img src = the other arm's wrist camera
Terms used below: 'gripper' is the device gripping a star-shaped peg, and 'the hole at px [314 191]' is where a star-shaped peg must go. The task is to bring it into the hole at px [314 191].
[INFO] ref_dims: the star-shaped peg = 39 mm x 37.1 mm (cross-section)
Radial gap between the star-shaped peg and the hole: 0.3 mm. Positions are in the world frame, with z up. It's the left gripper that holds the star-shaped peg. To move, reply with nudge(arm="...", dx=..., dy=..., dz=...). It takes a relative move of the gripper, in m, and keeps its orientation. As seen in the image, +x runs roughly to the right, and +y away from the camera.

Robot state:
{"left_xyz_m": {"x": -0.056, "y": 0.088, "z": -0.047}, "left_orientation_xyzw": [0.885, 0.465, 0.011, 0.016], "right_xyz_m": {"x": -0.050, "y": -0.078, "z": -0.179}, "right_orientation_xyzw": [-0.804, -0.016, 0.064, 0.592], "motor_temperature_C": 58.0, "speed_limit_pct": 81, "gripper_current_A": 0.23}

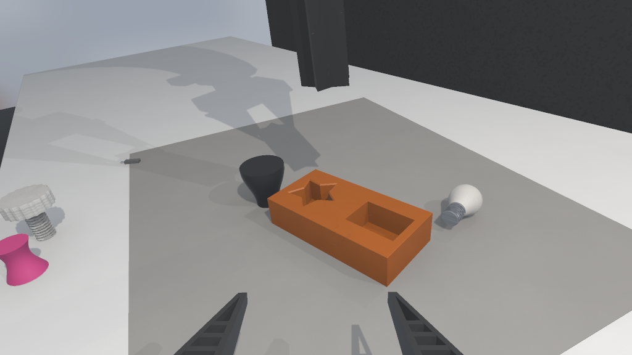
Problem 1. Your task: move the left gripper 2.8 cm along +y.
nudge(arm="left", dx=0.000, dy=0.028, dz=0.000)
